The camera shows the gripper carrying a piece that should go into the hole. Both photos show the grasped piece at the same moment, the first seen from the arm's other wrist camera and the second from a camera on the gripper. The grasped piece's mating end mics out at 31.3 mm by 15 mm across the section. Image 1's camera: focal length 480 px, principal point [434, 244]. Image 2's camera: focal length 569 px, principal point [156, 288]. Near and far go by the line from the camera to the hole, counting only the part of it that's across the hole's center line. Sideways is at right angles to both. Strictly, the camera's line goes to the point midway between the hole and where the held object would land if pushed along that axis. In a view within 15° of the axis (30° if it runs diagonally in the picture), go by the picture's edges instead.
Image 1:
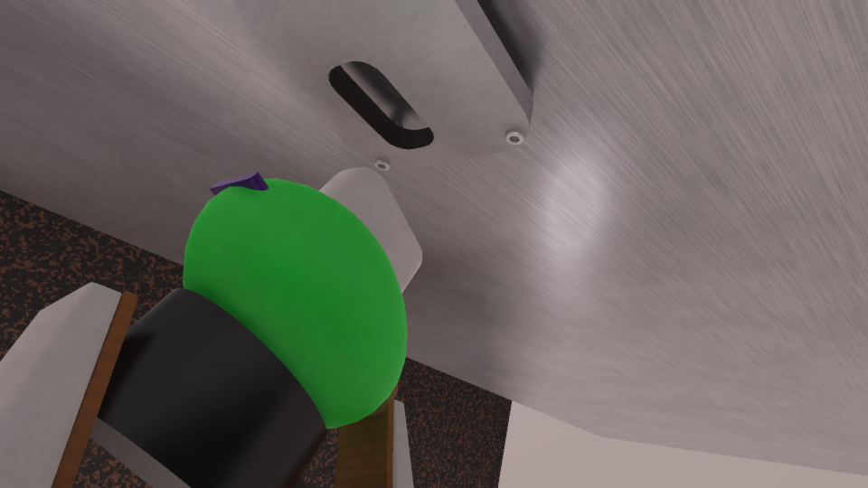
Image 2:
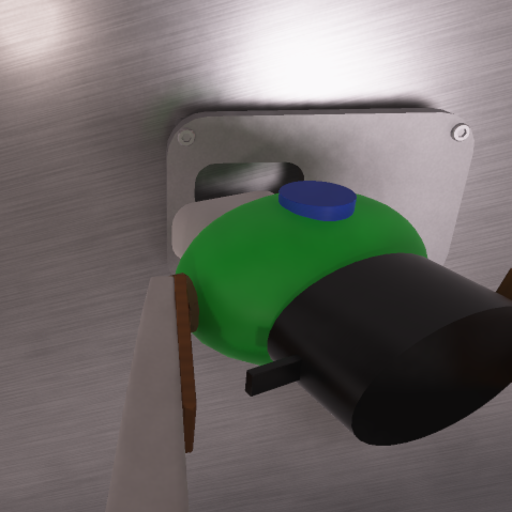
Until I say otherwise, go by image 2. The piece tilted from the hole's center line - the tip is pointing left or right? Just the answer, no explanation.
Left
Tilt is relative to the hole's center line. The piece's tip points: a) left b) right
a
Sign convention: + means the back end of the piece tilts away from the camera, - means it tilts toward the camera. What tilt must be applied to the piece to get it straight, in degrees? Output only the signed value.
-12
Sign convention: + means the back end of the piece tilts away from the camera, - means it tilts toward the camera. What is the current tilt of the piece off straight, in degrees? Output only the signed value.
+12
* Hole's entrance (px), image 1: [383, 110]
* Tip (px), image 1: [382, 219]
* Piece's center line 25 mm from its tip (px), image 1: [326, 285]
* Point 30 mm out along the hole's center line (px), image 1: [348, 209]
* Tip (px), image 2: [223, 222]
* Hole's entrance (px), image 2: [249, 189]
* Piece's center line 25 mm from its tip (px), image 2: [283, 262]
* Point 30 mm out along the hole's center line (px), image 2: [268, 226]
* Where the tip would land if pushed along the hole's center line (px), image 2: [212, 190]
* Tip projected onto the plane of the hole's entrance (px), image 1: [408, 136]
